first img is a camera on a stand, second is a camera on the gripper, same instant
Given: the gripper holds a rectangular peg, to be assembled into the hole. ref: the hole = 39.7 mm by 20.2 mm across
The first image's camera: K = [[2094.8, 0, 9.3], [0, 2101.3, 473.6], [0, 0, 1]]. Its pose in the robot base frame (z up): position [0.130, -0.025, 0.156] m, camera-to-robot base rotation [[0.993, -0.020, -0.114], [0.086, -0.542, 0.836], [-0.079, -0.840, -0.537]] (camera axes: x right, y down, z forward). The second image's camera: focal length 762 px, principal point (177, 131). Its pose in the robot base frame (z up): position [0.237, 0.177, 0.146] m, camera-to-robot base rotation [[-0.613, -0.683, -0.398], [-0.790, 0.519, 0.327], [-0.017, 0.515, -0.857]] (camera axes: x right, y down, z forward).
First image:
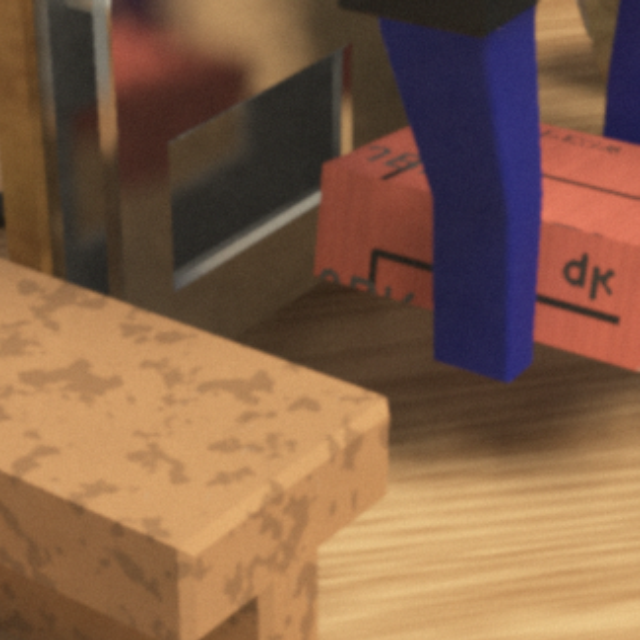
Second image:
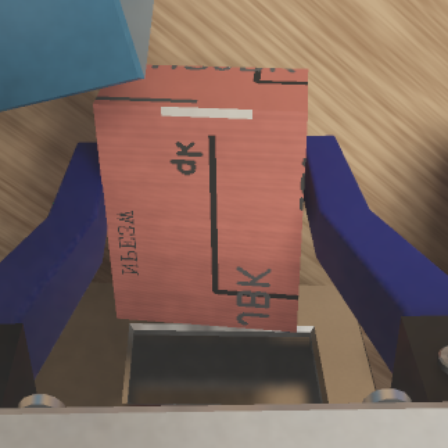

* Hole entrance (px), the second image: (223, 362)
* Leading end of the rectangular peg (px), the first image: (388, 187)
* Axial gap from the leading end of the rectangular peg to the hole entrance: 18.4 mm
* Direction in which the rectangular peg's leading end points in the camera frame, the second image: [0.04, 0.86, 0.51]
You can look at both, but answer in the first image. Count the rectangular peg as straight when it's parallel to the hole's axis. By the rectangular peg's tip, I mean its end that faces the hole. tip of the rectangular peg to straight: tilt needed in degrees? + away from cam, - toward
+2.4°
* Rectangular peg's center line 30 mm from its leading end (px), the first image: (591, 240)
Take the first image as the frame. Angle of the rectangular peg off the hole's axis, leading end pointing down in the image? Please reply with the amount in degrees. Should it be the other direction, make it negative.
0.9
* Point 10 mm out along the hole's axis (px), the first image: (323, 180)
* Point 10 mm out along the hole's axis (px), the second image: (225, 328)
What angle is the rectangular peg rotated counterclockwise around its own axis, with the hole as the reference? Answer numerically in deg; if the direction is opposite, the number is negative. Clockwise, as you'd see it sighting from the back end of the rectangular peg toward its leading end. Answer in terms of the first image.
-7.5
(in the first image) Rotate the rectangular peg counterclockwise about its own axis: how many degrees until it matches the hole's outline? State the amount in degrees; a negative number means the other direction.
7.5
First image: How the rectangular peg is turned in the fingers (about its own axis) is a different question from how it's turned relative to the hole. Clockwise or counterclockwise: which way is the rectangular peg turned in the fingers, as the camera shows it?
clockwise
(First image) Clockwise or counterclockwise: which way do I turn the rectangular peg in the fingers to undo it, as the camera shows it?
counterclockwise
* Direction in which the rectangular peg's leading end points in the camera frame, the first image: [-0.76, -0.30, 0.57]
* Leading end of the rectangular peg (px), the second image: (209, 297)
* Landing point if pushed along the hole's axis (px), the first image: (279, 156)
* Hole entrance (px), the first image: (265, 164)
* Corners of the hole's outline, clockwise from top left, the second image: (133, 326), (310, 329), (323, 402), (127, 399)
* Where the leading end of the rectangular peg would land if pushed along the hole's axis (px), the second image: (207, 361)
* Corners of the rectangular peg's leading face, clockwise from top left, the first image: (323, 164), (459, 104), (447, 208), (314, 275)
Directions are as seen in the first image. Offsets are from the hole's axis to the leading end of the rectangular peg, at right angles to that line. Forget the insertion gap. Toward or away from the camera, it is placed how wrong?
Too far away from the camera
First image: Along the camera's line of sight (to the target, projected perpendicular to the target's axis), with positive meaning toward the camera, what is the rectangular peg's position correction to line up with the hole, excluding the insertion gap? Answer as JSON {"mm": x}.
{"mm": 3.0}
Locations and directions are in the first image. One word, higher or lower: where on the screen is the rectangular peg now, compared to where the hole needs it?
higher
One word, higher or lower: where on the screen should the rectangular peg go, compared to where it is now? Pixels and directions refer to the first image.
lower
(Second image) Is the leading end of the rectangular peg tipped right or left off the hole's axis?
Right
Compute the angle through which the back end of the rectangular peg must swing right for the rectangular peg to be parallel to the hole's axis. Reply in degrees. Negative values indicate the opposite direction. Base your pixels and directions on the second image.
2.6
